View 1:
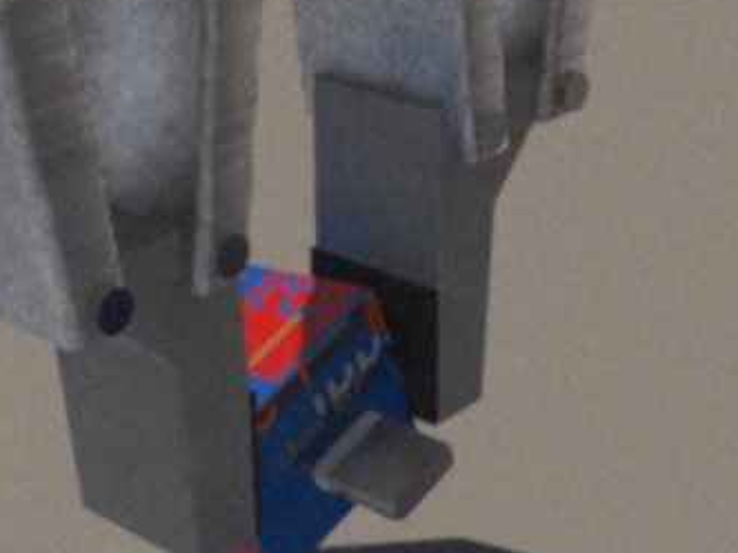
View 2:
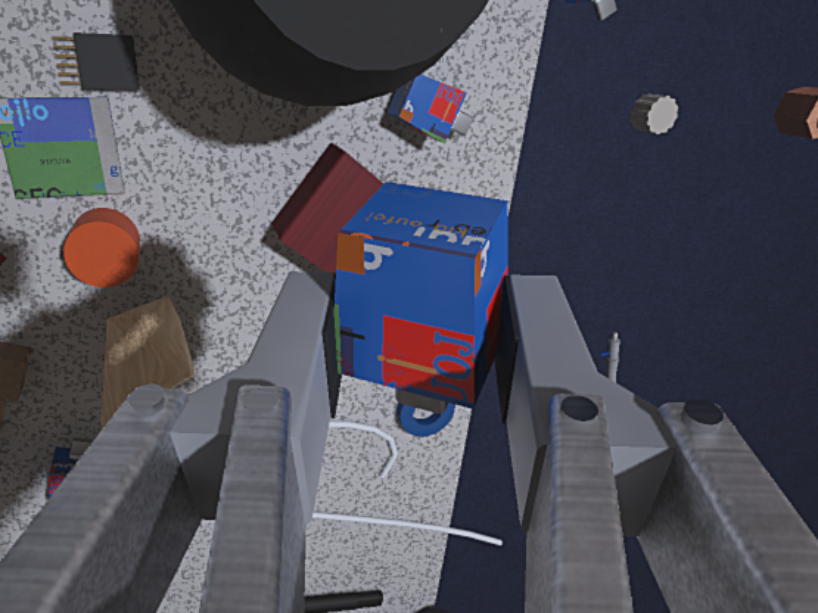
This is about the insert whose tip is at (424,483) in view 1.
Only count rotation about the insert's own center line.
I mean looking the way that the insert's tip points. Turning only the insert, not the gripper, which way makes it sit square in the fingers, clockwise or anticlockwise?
Anticlockwise
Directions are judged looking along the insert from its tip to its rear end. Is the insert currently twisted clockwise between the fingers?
No
